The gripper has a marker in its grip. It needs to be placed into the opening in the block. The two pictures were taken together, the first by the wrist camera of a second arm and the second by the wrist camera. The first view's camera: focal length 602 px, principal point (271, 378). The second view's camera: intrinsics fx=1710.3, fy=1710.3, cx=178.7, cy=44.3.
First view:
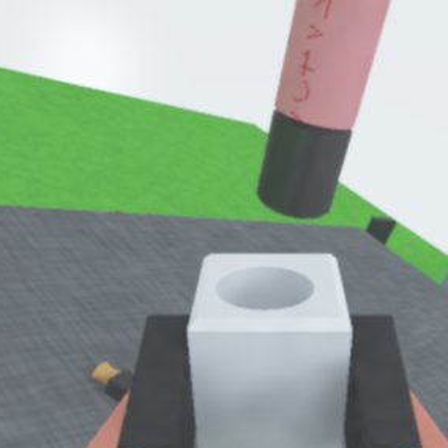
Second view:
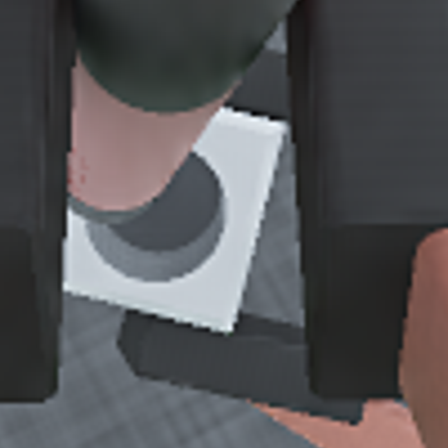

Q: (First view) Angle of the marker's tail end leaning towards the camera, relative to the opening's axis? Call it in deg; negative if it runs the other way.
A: 2

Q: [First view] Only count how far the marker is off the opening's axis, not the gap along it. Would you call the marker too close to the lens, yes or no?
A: No

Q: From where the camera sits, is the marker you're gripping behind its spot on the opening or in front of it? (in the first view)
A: Behind

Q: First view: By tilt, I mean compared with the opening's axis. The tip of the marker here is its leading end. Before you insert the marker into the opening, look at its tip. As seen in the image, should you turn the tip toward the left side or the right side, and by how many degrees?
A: The right side, 13 degrees

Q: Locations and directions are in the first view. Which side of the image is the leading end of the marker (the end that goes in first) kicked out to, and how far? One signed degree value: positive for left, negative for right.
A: 13°
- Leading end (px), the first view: (292, 205)
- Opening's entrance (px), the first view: (265, 287)
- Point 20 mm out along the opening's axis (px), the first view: (264, 169)
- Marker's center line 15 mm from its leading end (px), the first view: (314, 114)
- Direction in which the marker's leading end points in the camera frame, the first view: [-0.22, 0.78, 0.59]
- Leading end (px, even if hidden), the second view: (107, 167)
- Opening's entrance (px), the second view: (155, 211)
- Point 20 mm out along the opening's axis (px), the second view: (151, 228)
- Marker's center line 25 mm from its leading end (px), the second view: (120, 133)
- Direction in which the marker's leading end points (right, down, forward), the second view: [-0.09, 0.20, 0.98]
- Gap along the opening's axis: 1.22 cm
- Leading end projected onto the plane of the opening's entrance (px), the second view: (112, 159)
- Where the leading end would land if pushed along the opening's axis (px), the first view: (290, 271)

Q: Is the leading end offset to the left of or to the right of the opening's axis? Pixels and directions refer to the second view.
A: Left

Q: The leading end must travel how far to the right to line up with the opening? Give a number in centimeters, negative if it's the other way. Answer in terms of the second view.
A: 0.51
